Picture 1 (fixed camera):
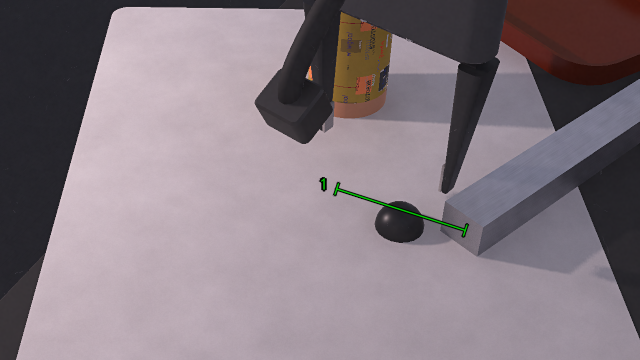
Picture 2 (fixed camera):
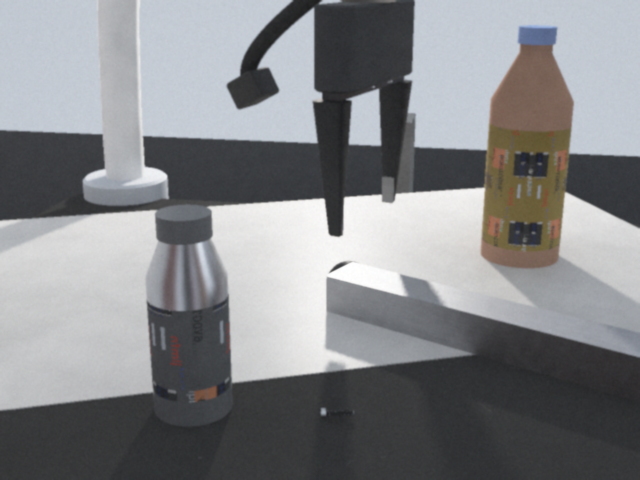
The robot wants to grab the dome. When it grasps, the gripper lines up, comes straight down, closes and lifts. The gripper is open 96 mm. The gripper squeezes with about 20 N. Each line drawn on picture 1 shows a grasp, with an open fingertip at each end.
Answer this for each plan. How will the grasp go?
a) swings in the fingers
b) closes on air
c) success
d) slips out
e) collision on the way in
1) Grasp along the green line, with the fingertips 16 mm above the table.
e
